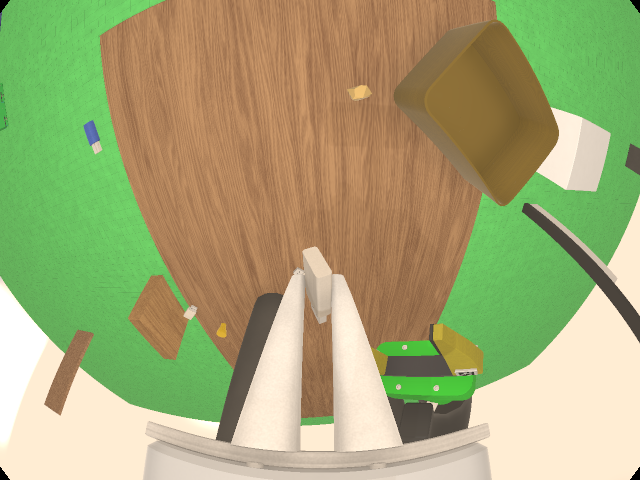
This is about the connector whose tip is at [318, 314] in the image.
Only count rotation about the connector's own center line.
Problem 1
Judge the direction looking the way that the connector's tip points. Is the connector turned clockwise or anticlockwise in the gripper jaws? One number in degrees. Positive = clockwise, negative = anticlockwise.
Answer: -22.8

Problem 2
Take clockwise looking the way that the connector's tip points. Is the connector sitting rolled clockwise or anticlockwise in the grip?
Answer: Anticlockwise

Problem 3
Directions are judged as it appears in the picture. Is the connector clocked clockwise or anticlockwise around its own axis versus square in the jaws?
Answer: Anticlockwise

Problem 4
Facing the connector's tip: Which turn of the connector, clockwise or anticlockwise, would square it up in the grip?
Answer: Anticlockwise
